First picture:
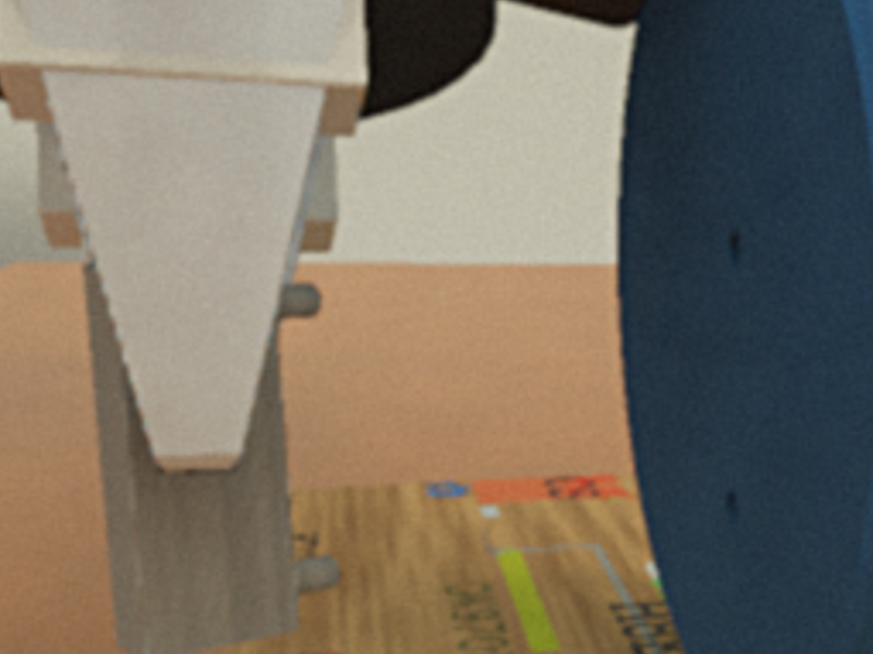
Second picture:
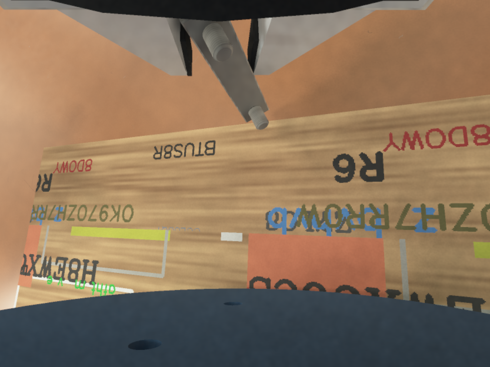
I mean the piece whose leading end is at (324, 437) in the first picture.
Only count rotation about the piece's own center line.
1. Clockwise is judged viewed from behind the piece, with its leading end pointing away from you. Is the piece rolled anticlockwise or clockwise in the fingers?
Clockwise
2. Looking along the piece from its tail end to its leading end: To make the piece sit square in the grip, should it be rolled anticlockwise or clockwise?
Anticlockwise
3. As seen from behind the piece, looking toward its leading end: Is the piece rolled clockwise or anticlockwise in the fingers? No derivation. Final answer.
Clockwise
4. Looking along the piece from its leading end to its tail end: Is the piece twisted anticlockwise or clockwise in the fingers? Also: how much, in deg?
Anticlockwise, 22°
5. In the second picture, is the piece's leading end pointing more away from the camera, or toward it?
Toward
